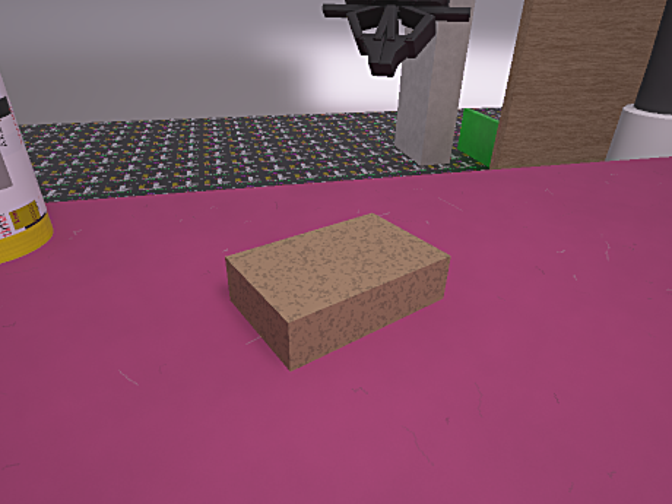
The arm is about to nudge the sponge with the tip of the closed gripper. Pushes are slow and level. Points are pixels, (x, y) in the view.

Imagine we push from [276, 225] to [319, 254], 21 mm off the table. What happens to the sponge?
It slides along with almost no turn.
